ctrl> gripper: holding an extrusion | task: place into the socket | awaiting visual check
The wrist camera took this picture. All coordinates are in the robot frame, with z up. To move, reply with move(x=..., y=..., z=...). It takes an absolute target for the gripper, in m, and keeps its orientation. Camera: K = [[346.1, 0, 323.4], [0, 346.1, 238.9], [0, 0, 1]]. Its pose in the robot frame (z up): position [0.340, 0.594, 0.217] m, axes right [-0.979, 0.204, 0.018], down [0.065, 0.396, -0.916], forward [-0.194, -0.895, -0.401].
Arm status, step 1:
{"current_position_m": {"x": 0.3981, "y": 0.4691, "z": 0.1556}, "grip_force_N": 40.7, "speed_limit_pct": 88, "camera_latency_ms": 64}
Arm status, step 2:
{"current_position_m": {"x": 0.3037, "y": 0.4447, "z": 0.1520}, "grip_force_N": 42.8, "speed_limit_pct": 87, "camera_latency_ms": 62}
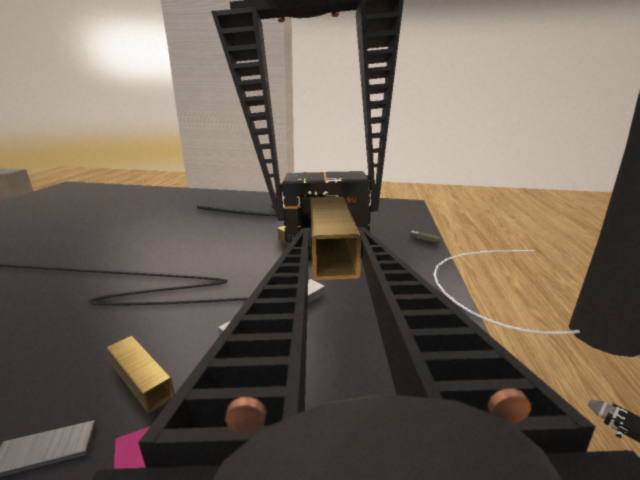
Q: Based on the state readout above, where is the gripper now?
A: {"x": 0.3037, "y": 0.4447, "z": 0.1520}
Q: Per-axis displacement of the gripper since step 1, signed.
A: {"x": -0.0944, "y": -0.0244, "z": -0.0036}
